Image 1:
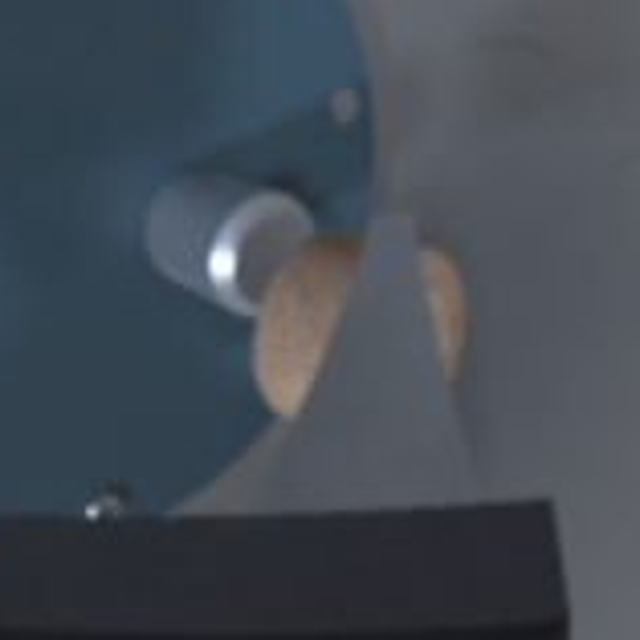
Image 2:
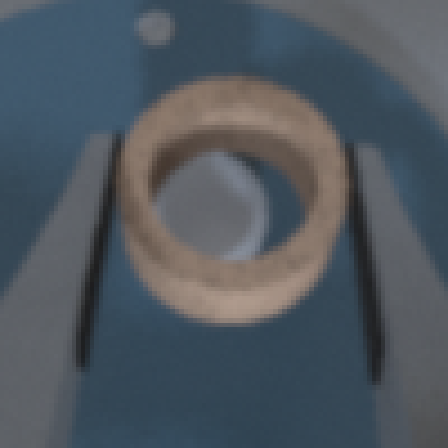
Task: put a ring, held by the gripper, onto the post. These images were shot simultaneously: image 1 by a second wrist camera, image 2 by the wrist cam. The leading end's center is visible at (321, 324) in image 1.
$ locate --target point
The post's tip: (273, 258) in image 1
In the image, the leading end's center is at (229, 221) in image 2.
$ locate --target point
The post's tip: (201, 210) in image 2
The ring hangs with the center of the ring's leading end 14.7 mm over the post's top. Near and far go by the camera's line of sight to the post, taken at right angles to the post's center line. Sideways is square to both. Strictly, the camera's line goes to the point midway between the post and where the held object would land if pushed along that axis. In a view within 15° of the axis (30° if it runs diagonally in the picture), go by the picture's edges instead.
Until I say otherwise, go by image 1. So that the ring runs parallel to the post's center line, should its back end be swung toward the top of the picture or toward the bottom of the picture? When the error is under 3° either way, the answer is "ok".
Down
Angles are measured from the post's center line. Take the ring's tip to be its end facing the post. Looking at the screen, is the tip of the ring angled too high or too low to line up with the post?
Too low
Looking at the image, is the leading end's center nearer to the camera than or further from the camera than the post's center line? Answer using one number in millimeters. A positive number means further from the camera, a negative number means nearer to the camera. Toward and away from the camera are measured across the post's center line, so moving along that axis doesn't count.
-0.8
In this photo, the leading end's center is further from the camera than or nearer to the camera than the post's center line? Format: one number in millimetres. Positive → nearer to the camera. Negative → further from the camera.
0.8
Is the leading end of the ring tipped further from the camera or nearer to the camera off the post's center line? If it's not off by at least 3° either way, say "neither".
Nearer
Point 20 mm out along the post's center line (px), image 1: (370, 301)
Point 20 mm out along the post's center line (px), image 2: (203, 177)
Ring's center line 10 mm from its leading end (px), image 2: (232, 192)
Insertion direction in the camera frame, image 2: [0.05, 0.37, 0.93]
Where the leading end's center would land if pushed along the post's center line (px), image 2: (225, 242)
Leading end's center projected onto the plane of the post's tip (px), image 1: (253, 291)
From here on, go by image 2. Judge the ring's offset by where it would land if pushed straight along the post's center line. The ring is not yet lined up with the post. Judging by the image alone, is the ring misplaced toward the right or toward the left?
Toward the right
